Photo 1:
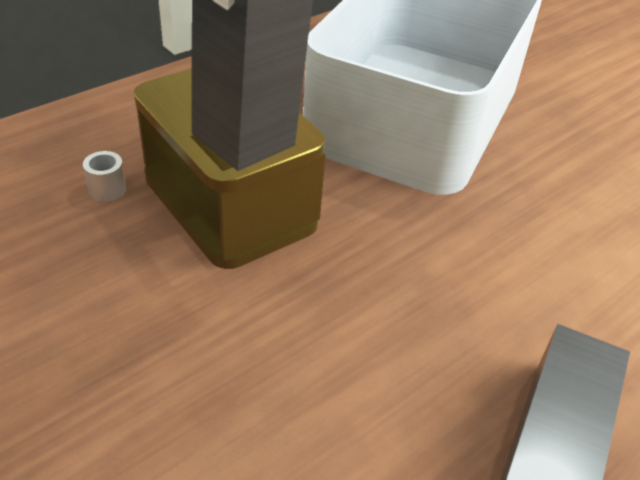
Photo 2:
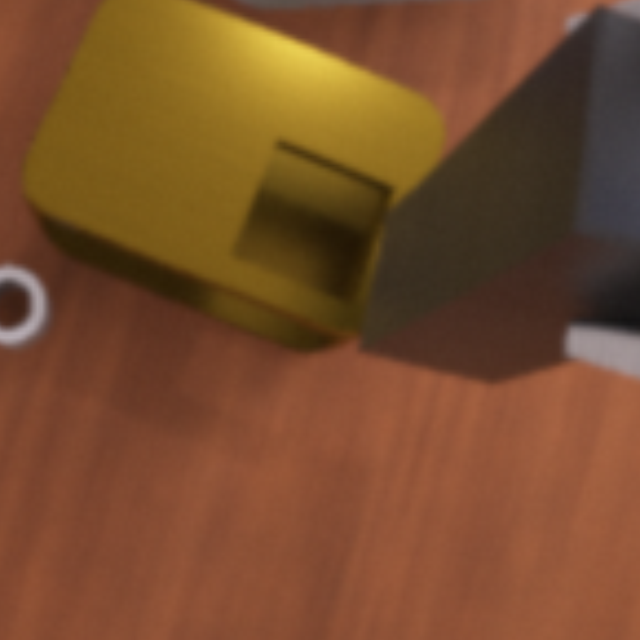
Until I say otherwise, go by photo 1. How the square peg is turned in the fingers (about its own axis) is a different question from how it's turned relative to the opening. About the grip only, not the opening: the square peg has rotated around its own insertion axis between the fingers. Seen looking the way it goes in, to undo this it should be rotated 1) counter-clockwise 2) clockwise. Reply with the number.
1

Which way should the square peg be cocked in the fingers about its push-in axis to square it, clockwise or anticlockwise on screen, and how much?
anticlockwise, 16°

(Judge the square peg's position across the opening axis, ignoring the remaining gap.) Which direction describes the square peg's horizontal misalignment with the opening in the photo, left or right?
Right

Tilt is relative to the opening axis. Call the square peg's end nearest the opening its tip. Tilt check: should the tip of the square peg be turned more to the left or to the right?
right

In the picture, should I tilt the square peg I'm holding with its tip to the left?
No

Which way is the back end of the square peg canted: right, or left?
It's canted right.

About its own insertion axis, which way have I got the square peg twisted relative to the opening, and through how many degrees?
Counterclockwise, through 8 degrees.

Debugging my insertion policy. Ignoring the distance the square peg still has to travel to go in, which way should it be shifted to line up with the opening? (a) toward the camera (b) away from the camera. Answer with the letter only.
b
